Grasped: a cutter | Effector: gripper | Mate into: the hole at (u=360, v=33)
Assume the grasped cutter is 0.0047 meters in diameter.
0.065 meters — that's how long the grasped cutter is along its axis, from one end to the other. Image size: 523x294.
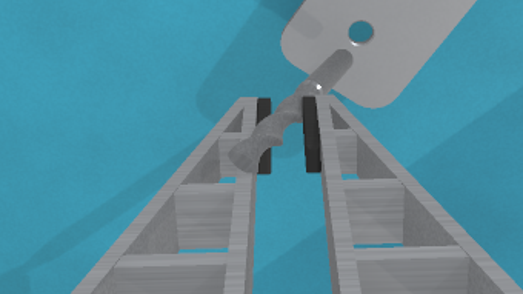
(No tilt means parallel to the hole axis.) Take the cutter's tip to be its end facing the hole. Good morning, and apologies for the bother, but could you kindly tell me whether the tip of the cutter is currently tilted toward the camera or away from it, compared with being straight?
Away
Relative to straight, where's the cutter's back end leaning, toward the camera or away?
It's leaning toward the camera.
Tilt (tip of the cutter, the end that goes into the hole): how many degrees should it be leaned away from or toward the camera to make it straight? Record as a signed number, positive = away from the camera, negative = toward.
-15°
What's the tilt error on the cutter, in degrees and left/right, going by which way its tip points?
13° right
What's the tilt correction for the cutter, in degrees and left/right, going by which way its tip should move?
13° left
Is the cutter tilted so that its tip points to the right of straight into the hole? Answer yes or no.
yes
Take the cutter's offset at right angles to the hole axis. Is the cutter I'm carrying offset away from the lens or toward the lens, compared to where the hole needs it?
It's offset away from the lens.
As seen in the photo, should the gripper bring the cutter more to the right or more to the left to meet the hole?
It should bring it more to the right.
